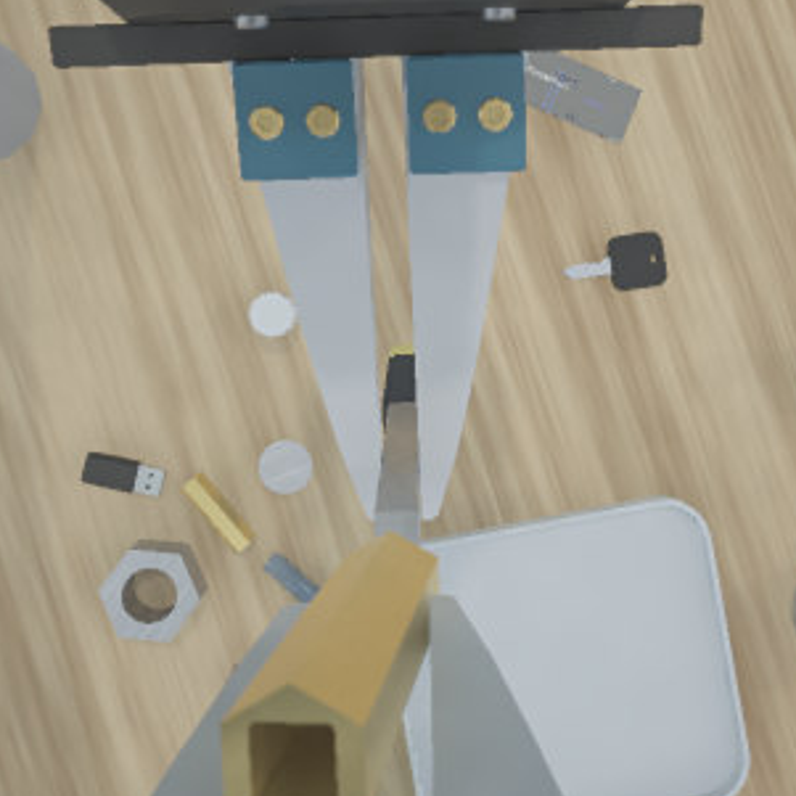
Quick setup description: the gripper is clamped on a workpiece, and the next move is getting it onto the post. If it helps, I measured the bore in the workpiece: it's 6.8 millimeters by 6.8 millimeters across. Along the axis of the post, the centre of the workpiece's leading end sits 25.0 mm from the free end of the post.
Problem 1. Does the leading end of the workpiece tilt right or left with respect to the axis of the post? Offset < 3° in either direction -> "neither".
right

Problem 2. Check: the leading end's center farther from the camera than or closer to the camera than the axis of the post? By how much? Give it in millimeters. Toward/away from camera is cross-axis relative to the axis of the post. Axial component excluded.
closer, 4.5 mm

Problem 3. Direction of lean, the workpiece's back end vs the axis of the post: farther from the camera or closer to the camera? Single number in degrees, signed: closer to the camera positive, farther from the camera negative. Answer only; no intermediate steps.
6

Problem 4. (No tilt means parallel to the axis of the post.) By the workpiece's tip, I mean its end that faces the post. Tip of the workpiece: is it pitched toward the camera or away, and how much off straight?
Away, 6°

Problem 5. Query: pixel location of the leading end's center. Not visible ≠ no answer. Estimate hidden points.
[392, 583]

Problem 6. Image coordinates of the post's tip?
[397, 532]

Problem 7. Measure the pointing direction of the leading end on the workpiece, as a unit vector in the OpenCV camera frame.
[0.13, -0.03, 0.99]
